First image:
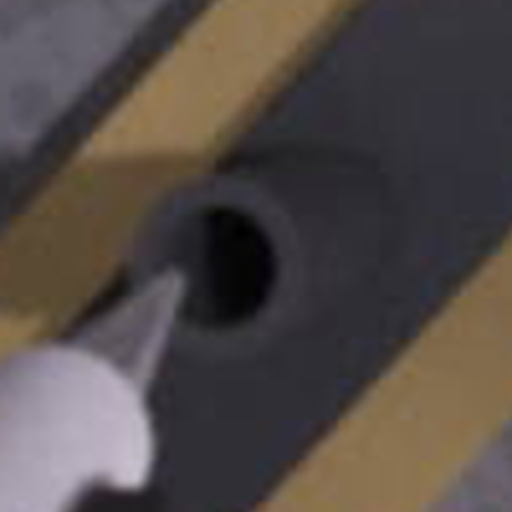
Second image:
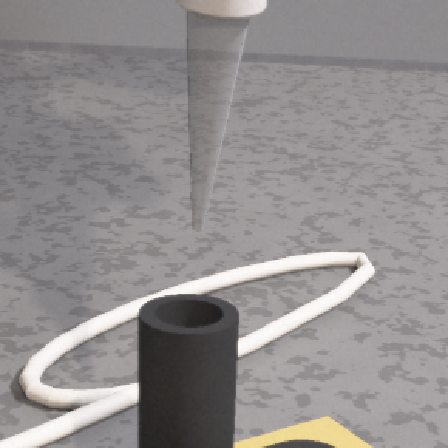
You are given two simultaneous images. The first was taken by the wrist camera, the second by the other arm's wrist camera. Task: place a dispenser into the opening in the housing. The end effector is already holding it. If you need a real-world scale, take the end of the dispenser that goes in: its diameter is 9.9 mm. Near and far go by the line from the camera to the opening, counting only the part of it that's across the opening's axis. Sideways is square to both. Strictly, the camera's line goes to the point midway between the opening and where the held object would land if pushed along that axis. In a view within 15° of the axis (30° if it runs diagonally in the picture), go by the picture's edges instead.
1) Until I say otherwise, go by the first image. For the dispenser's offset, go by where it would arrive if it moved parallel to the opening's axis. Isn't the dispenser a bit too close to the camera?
Yes

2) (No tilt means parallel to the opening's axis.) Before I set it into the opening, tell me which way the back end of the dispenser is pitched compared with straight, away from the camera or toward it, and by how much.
Toward the camera by 2°

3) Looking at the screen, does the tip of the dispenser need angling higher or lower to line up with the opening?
Lower

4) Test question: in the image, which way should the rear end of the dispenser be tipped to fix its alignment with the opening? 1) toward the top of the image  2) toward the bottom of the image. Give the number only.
1
